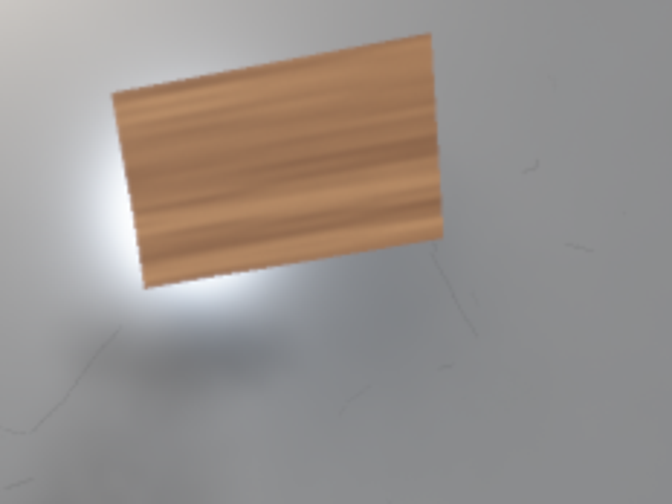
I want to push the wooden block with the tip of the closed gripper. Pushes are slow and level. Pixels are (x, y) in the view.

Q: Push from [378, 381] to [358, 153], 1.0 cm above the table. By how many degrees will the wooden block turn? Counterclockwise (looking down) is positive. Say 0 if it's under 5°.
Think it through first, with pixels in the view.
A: In the view, it goes mostly up.
The center of mass is at [267, 173]. Projected to the push's height, it's at [260, 177].
The push's line passes right of the center of mass.
Pushing up, right of the center of mass, turns it counterclockwise.
Answer: 35
